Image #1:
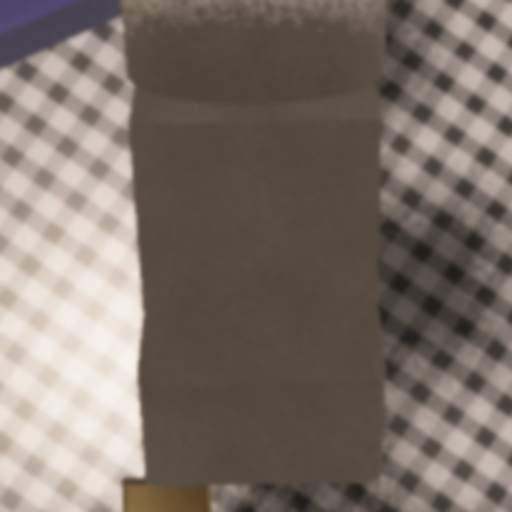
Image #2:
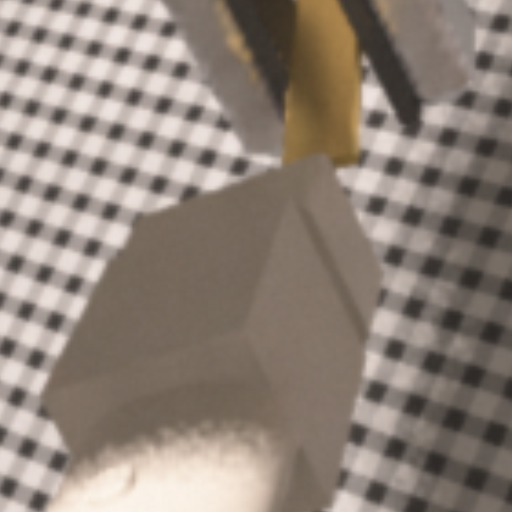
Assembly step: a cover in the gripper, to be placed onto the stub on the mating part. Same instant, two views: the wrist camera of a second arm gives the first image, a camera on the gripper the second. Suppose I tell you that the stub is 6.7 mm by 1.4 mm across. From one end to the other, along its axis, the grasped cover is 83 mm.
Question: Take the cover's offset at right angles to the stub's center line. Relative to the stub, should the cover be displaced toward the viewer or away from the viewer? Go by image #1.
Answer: Toward the viewer
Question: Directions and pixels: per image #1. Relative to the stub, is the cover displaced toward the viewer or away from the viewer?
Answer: Away from the viewer
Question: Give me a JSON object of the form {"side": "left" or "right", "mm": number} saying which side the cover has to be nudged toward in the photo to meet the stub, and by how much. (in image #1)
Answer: {"side": "left", "mm": 7.4}
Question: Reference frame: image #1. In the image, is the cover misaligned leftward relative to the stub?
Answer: No
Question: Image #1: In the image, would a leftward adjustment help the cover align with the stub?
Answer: Yes
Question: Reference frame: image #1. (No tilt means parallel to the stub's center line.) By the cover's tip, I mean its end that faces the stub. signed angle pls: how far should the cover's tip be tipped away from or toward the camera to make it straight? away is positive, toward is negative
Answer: -15°
